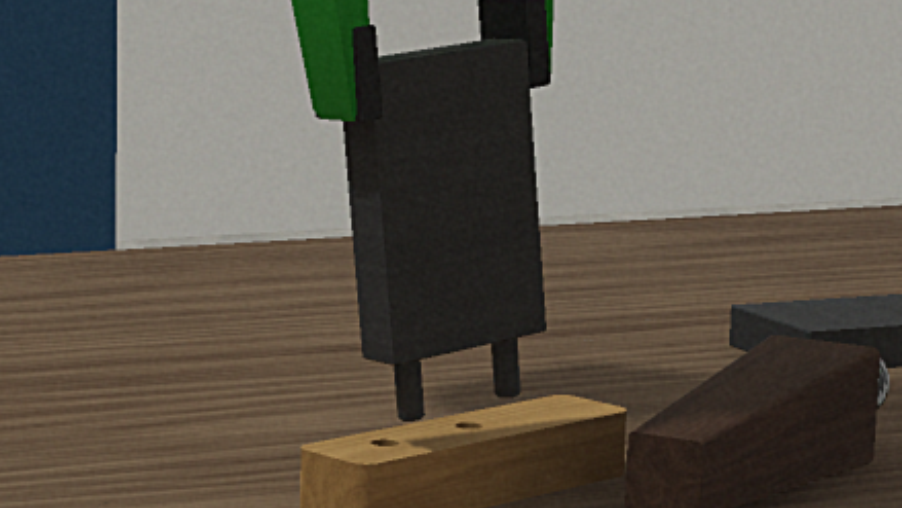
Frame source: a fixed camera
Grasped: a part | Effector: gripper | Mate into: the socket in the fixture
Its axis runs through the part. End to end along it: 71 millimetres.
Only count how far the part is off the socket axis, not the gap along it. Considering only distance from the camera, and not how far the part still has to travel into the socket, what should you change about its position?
Move it farther from the camera
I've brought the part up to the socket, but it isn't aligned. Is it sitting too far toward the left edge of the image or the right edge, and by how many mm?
The right edge, 6.4 mm
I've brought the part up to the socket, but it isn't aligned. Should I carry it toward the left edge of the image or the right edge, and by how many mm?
The left edge, 6.4 mm
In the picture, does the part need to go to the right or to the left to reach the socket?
It needs to go to the left.
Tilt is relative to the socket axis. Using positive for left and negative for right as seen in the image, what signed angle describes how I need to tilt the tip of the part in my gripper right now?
6°
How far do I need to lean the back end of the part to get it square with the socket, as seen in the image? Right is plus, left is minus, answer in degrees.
6°
